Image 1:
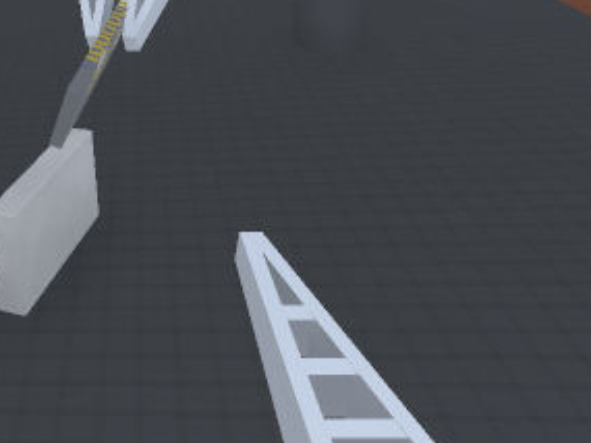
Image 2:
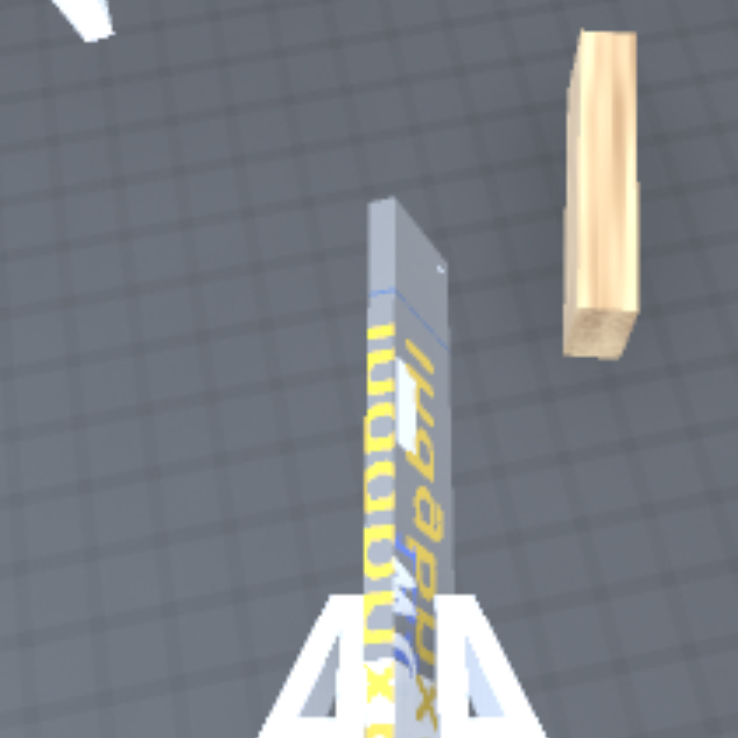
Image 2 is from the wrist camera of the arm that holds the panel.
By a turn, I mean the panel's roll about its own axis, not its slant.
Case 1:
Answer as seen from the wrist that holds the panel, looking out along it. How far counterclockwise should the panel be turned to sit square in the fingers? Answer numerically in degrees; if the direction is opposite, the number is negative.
-23.3
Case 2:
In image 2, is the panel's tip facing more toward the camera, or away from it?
Away
